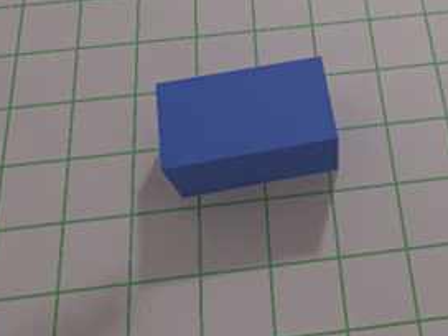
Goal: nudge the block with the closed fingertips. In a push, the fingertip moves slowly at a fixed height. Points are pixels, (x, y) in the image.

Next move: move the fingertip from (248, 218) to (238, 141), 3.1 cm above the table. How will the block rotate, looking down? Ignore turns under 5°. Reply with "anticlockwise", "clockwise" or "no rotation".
clockwise
